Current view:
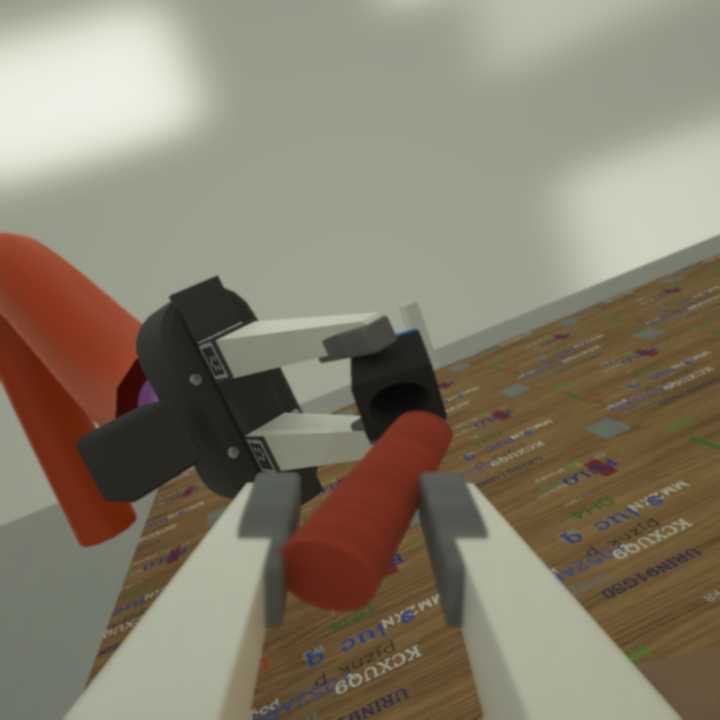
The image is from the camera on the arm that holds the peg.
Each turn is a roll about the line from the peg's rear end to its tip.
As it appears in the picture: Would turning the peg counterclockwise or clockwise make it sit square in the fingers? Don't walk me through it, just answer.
Counterclockwise
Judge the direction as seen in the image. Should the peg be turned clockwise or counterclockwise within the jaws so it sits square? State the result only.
Counterclockwise
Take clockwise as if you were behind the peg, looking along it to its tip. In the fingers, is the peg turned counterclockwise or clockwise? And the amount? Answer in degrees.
8° clockwise
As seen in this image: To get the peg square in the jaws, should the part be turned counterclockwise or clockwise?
Counterclockwise
